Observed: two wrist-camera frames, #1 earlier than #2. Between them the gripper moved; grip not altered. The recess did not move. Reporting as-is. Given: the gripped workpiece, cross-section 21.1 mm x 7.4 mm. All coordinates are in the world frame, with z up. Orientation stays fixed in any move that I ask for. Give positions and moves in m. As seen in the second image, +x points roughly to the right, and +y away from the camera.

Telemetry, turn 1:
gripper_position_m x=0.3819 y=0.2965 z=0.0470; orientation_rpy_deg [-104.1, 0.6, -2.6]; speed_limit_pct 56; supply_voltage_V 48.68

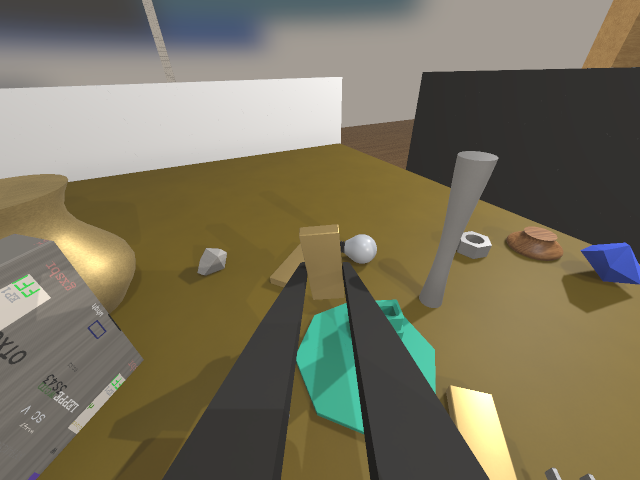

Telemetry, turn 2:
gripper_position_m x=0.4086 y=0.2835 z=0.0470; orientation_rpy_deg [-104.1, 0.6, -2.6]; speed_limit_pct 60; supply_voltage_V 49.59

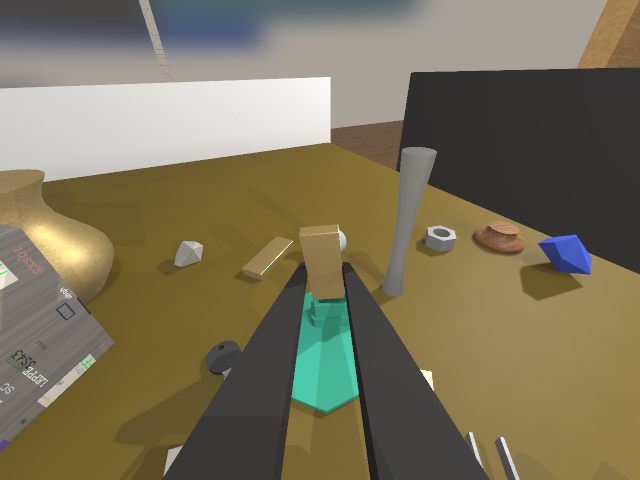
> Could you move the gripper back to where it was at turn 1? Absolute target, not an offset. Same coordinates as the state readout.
x=0.3819 y=0.2965 z=0.0470
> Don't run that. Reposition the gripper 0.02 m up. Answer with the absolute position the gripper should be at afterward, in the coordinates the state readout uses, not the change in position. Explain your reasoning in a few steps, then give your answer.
Now at x=0.4086 y=0.2835 z=0.0470
Move by x=0.0000 y=0.0000 z=0.0200
x: 0.4086 + 0.0000 = 0.4086
y: 0.2835 + 0.0000 = 0.2835
z: 0.0470 + 0.0200 = 0.0670
=> x=0.4086 y=0.2835 z=0.0670
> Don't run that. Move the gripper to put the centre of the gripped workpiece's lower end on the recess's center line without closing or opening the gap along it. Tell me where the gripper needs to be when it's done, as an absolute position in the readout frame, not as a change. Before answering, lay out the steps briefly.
Now at x=0.4086 y=0.2835 z=0.0470
Move by x=0.0042 y=0.0002 z=0.0000
x: 0.4086 + 0.0042 = 0.4128
y: 0.2835 + 0.0002 = 0.2837
z: 0.0470 + 0.0000 = 0.0470
=> x=0.4128 y=0.2837 z=0.0470
